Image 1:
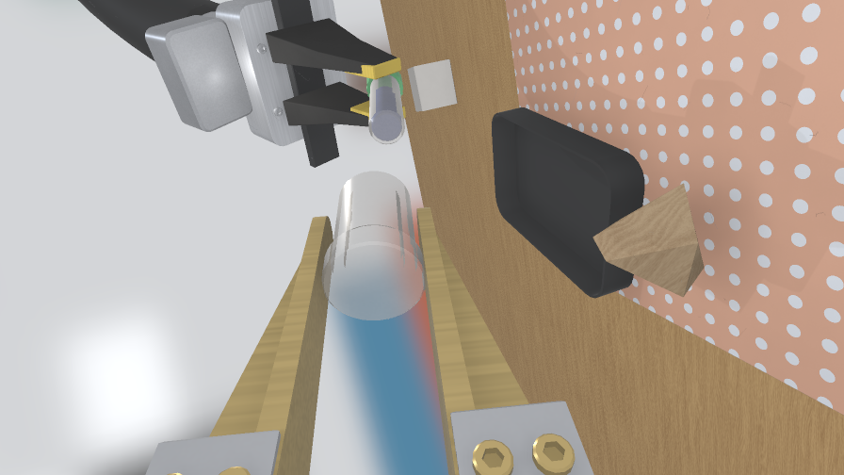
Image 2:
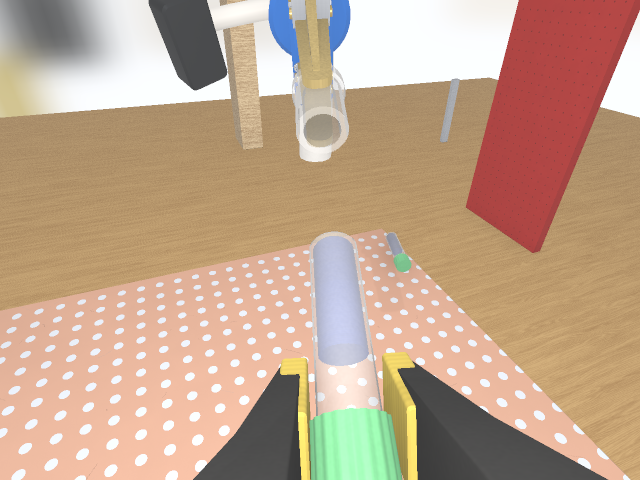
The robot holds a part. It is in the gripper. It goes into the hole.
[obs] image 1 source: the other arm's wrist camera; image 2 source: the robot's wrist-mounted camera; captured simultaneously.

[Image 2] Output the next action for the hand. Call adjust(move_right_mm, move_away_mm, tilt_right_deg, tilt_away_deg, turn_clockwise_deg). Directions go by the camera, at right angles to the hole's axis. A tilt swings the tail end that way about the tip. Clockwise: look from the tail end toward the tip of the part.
adjust(0.4, -4.7, 0, 0, 0)
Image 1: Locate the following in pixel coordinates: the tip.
(386, 128)
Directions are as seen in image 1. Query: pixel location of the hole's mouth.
(374, 203)
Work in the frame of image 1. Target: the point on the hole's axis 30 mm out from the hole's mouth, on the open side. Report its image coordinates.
(375, 159)
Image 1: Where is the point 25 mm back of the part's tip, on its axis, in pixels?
(385, 107)
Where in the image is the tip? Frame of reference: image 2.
(332, 246)
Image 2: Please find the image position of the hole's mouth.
(322, 131)
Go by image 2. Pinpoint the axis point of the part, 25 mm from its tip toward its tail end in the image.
(339, 317)
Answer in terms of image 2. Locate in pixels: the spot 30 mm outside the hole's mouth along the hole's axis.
(327, 178)
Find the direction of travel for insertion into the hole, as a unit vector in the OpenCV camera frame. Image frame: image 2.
[-0.05, -0.74, 0.67]
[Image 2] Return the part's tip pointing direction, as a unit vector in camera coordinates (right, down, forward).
[-0.05, -0.74, 0.67]
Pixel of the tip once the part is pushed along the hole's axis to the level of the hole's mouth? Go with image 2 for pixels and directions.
(322, 141)
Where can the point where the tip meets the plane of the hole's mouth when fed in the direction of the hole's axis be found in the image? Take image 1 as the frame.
(390, 201)
